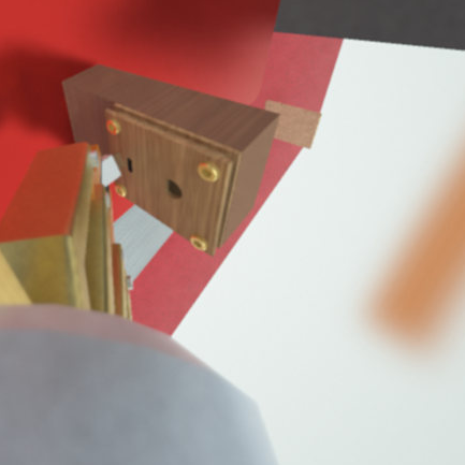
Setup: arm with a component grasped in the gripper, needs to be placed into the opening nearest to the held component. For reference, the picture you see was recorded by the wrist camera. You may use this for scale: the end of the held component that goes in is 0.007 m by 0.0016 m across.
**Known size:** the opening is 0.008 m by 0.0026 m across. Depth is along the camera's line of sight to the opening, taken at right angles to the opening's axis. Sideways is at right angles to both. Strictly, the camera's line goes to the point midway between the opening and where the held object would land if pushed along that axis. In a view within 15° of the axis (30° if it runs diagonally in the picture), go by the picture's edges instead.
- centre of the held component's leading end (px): (121, 158)
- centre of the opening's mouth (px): (129, 165)
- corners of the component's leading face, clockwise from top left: (116, 151), (119, 151), (125, 165), (123, 165)
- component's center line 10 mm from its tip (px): (104, 170)
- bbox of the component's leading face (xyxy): [116, 151, 125, 165]
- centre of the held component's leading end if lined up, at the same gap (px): (126, 168)
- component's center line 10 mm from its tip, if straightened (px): (104, 171)
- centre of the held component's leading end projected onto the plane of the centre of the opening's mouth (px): (124, 156)

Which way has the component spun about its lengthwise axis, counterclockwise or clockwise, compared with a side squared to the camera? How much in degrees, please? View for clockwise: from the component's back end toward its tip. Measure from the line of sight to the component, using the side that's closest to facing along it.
Hard to tell from this view: somewhere between 38° clockwise and 8° clockwise. A closer look or another angle would help.

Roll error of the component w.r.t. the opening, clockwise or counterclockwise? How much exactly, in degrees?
Unclear from this view: probably between 23° counterclockwise and 53° counterclockwise. A closer look or another angle would help.

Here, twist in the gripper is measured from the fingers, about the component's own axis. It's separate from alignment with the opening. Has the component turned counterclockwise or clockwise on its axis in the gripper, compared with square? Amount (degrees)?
Hard to tell from this view: probably between 15° counterclockwise and 45° counterclockwise. A closer look or another angle would help.
